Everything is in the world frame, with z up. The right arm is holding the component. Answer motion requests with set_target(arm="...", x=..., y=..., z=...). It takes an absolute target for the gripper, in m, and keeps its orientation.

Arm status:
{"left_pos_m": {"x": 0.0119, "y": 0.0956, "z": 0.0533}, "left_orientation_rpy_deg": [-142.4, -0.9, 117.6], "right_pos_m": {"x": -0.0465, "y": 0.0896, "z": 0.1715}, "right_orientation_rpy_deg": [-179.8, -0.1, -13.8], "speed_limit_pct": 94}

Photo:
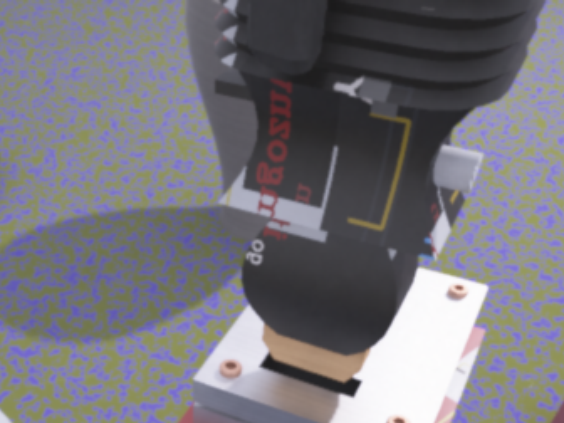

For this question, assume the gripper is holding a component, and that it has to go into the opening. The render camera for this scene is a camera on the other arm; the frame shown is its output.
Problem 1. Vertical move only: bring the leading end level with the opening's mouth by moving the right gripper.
set_target(arm="right", x=-0.0465, y=0.0896, z=0.1691)

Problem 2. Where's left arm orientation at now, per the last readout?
[-142.4, -0.9, 117.6]
